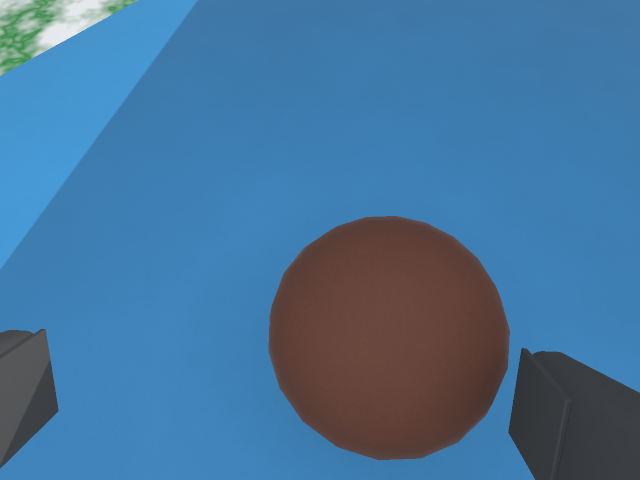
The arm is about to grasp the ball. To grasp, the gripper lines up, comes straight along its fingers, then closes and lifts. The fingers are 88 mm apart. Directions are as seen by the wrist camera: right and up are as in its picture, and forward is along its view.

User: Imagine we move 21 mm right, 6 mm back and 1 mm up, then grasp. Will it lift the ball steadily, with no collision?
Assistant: No
